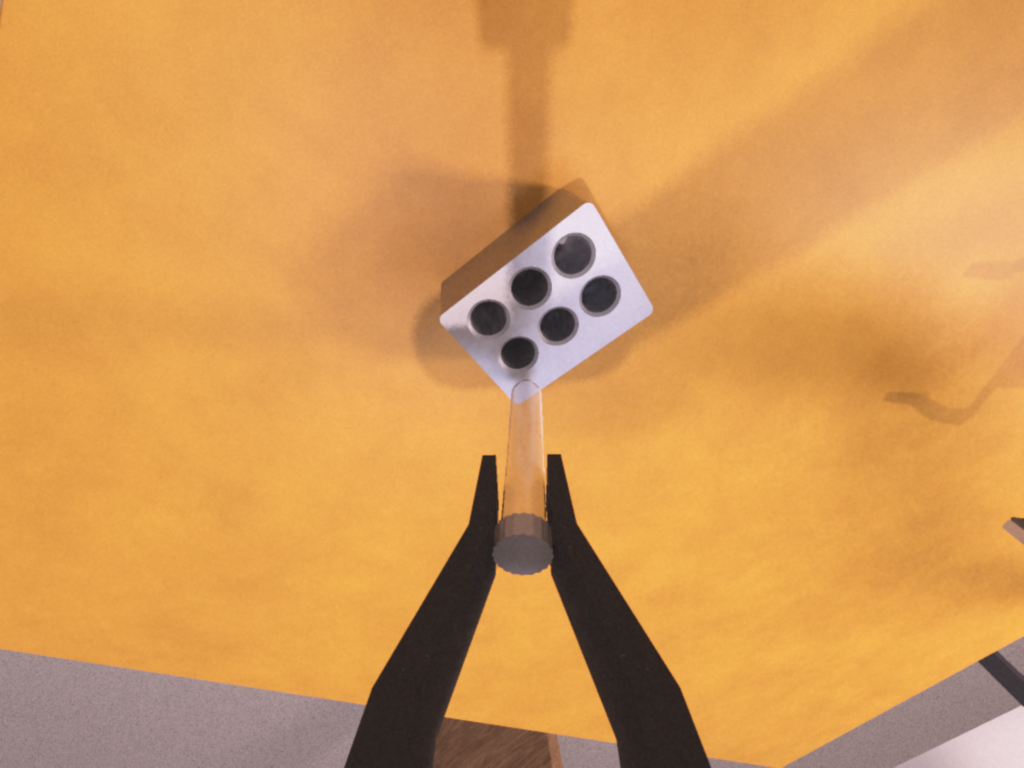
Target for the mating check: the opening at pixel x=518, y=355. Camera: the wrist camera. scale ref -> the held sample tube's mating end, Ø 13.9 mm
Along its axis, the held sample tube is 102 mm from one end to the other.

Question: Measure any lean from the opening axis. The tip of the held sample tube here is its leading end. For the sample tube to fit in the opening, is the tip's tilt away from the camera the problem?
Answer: Yes
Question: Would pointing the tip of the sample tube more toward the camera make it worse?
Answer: No
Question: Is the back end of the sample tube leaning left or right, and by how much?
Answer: Left, 9°
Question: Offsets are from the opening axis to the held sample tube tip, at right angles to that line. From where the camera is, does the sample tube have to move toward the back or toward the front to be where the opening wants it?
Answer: front
